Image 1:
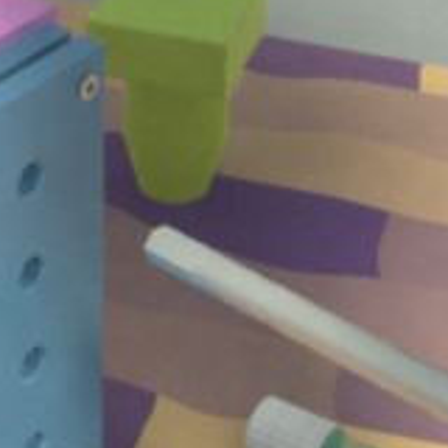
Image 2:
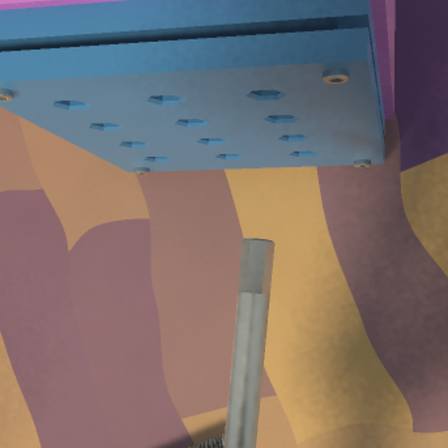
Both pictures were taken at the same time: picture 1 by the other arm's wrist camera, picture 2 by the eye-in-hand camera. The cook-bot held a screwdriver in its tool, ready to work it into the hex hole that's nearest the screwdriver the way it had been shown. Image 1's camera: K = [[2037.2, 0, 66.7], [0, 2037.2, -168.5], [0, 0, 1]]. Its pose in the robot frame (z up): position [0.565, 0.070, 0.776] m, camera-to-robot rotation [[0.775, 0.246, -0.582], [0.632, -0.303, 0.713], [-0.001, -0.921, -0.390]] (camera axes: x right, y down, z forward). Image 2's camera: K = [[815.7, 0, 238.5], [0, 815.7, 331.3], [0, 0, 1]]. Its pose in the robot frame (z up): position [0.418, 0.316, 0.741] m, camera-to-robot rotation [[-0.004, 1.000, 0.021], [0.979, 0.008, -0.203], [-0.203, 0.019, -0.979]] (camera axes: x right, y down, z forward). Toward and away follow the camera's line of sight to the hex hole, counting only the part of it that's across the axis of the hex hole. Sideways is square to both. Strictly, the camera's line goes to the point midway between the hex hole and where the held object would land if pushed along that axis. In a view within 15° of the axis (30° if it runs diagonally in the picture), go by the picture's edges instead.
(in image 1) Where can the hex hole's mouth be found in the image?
[31, 180]
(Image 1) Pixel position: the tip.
[155, 241]
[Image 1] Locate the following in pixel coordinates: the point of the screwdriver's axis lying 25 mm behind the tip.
[279, 308]
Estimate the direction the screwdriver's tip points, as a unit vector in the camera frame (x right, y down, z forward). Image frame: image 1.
[-0.72, -0.27, 0.64]
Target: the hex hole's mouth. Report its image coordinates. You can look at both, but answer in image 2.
[266, 95]
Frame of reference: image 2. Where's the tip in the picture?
[258, 239]
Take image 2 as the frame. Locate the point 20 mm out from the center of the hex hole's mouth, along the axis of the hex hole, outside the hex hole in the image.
[265, 204]
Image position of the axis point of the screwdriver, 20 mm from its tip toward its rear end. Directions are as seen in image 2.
[249, 347]
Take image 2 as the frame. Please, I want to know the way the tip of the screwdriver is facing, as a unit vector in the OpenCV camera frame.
[0.09, -1.00, -0.04]
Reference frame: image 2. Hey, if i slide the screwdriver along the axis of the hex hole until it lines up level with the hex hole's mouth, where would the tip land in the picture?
[259, 95]
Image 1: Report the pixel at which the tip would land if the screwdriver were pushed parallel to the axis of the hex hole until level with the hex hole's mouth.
[26, 183]
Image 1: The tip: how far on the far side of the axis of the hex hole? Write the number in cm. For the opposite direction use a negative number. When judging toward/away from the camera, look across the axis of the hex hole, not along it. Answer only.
-0.10
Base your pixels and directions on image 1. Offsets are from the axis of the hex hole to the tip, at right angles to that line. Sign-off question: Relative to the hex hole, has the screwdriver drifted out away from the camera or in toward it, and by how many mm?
In toward the camera, 1.0 mm
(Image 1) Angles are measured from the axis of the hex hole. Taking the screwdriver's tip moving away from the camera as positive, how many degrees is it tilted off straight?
4°
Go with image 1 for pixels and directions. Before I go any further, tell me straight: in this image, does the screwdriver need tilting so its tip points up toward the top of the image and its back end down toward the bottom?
No
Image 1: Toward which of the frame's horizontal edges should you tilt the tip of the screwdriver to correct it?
Toward the bottom edge
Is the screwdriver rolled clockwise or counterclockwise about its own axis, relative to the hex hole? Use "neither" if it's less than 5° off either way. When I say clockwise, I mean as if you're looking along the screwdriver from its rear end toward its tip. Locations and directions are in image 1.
Clockwise
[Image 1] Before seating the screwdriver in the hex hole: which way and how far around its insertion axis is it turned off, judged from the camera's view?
clockwise 10°
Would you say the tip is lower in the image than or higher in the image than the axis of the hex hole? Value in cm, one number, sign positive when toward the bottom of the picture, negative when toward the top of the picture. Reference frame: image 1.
0.08
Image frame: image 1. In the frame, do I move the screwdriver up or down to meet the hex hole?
up
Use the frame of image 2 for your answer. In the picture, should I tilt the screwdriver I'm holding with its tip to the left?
Yes
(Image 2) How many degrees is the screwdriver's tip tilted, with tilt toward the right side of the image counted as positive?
5°
